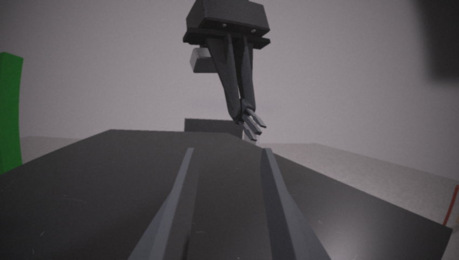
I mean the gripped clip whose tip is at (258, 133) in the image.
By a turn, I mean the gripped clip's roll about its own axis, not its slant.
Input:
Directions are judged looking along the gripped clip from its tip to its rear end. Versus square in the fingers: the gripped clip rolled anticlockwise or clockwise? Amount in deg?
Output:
clockwise, 19.5°

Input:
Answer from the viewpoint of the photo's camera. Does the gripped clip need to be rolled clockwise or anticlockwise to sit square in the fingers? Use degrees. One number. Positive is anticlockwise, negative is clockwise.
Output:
19.5

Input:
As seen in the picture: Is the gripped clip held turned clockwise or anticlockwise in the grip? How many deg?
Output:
clockwise, 19.5°
